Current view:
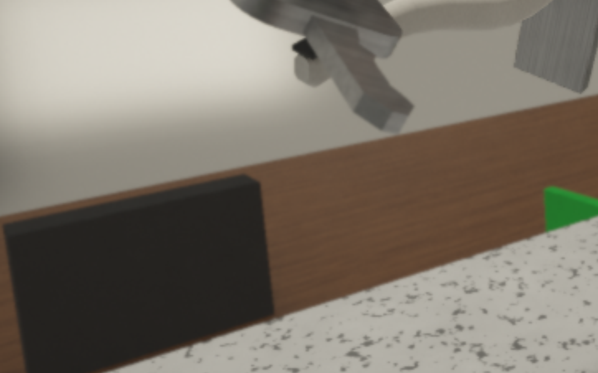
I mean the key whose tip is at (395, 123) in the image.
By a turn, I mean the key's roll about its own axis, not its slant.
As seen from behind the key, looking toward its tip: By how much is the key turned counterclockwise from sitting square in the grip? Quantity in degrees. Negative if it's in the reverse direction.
26
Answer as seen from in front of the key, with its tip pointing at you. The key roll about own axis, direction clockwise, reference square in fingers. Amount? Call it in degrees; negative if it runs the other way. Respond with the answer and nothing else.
26
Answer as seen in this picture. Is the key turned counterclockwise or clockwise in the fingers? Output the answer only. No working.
clockwise
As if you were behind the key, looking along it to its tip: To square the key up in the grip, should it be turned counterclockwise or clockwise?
clockwise
